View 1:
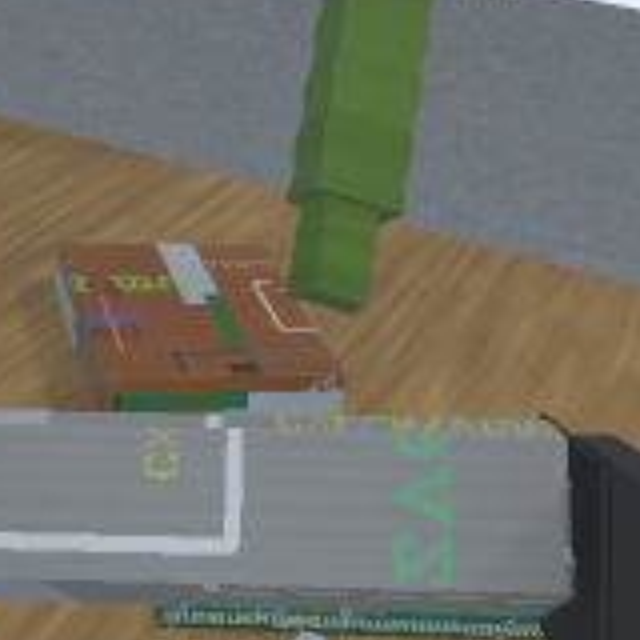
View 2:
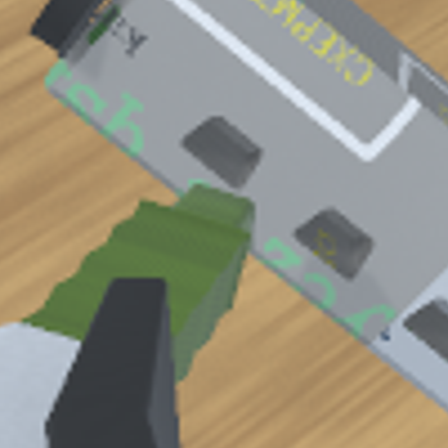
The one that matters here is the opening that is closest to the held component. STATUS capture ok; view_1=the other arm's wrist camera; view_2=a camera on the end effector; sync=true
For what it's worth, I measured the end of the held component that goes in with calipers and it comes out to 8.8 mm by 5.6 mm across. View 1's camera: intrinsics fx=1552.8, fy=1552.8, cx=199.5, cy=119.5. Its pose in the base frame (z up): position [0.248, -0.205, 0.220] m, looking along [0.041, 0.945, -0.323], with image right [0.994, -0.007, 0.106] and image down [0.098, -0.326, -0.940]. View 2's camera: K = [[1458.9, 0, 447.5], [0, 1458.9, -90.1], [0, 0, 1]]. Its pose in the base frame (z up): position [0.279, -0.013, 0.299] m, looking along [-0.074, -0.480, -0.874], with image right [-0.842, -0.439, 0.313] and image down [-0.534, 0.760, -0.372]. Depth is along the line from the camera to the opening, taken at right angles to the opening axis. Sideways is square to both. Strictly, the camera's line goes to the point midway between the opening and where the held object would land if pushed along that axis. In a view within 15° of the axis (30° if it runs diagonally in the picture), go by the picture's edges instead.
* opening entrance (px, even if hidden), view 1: (345, 447)
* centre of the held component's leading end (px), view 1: (329, 301)
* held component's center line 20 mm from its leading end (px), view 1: (356, 132)
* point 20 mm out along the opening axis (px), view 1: (345, 265)
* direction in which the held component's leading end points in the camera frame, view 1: [-0.18, 0.92, -0.35]
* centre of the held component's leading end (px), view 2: (218, 214)
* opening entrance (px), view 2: (224, 150)
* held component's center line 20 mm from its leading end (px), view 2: (156, 290)
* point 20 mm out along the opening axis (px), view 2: (192, 228)
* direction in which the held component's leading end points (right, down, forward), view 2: [0.12, -0.14, 0.98]
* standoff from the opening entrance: 16 mm
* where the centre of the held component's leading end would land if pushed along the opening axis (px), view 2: (241, 154)
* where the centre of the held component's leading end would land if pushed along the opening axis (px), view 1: (329, 445)

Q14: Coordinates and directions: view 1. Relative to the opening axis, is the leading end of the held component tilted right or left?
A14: left

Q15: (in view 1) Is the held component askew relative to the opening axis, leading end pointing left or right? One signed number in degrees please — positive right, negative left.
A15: -8.4

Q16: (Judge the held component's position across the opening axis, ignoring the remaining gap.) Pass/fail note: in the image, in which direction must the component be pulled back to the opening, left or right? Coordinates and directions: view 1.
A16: Right

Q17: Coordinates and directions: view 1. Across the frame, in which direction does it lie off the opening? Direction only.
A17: left

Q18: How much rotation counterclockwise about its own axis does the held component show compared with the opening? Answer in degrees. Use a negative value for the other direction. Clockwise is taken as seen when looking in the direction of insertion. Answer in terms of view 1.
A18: 26.8

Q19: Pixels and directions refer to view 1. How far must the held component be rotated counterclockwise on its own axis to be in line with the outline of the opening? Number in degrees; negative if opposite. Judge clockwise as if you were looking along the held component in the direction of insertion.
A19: -26.8

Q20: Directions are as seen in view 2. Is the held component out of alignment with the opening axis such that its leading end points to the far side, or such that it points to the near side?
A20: far side

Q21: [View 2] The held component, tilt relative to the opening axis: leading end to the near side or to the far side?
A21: far side
